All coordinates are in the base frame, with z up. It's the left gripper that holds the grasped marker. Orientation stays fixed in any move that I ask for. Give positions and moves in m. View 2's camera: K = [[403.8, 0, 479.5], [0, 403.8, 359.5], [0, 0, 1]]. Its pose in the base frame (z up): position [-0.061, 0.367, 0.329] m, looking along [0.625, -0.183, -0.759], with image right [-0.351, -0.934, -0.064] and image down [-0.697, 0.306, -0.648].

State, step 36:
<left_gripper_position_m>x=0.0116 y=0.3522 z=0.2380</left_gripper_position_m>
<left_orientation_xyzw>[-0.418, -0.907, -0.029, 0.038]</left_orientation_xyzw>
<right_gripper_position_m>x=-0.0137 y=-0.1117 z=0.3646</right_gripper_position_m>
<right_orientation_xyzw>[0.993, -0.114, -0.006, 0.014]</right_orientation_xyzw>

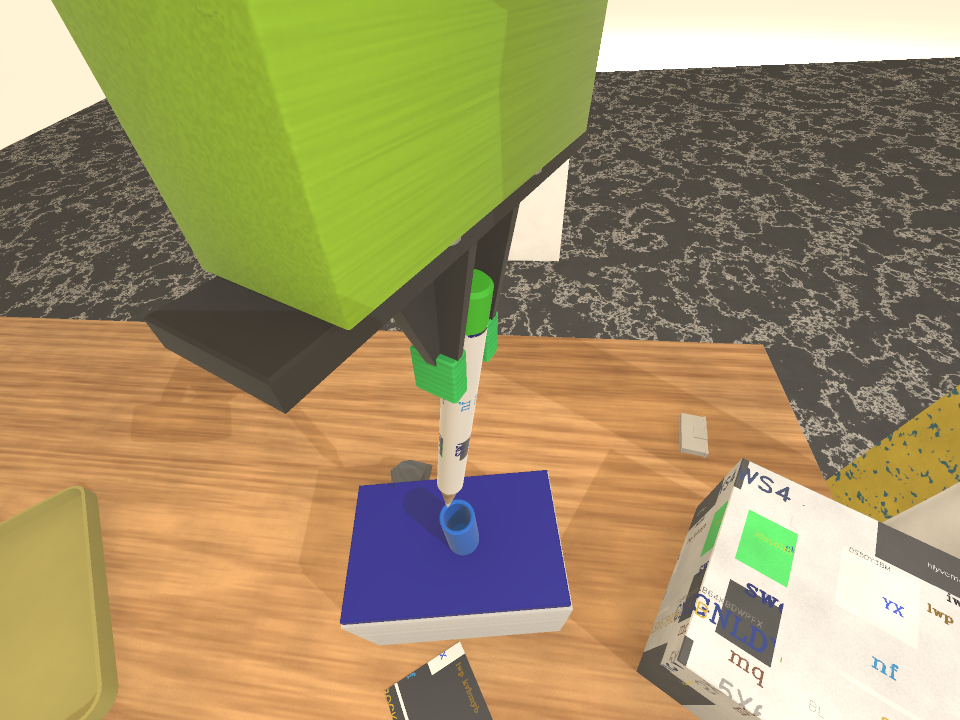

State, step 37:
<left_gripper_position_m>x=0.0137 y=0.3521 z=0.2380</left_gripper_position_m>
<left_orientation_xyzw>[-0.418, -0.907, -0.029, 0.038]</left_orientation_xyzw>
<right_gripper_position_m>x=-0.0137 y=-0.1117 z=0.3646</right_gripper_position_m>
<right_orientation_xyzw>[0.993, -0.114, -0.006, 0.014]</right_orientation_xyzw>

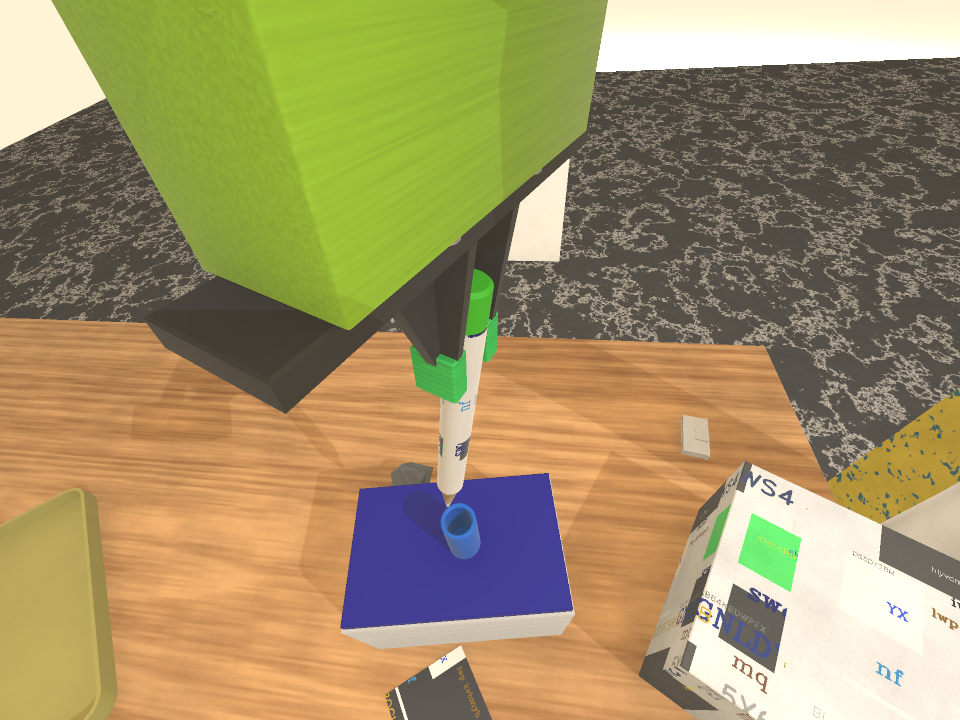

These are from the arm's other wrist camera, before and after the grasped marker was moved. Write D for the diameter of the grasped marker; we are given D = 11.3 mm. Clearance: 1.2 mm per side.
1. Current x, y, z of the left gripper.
x=0.0137 y=0.3521 z=0.2380
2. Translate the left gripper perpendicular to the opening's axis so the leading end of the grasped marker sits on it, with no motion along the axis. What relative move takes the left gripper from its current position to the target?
x=-0.0033 y=-0.0026 z=0.0000
